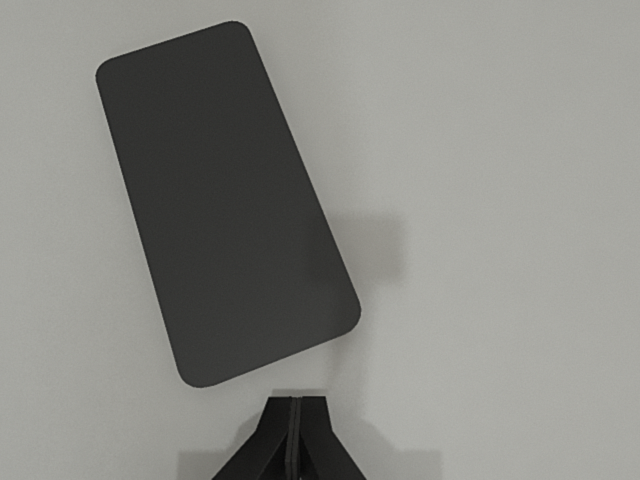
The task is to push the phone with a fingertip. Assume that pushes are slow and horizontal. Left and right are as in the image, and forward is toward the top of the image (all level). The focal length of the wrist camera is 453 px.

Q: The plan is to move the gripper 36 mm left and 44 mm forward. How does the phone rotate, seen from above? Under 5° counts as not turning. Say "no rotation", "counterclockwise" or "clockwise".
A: clockwise

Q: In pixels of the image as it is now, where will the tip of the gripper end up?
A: [206, 298]

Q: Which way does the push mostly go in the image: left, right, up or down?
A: up

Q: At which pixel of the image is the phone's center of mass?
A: [220, 187]

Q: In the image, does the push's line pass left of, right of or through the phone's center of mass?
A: Left of it

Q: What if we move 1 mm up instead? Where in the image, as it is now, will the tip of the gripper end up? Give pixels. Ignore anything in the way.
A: [297, 418]

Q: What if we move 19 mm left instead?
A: [246, 418]
